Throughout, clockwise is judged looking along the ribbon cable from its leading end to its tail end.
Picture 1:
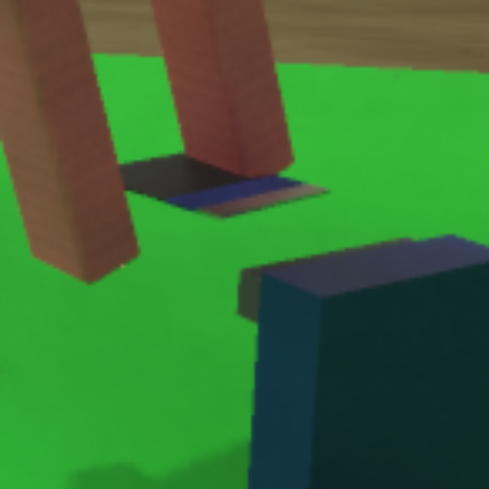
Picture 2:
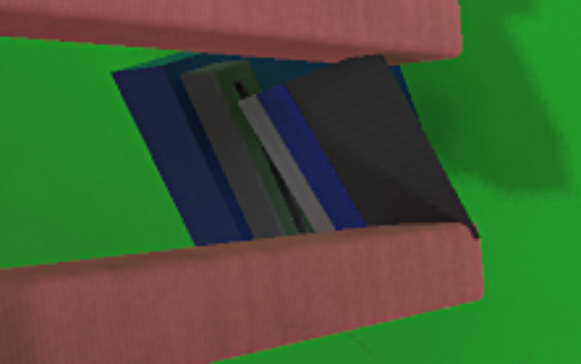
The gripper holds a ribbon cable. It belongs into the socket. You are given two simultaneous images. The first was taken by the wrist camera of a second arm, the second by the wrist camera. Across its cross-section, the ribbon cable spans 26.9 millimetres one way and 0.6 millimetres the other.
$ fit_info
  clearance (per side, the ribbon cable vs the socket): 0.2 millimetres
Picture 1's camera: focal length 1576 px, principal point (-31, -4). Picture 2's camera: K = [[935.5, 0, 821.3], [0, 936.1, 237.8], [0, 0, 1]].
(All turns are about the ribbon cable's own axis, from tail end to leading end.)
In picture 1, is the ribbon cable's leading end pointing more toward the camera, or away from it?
toward
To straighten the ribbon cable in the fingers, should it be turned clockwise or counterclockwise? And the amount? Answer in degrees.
counterclockwise, 21.1°
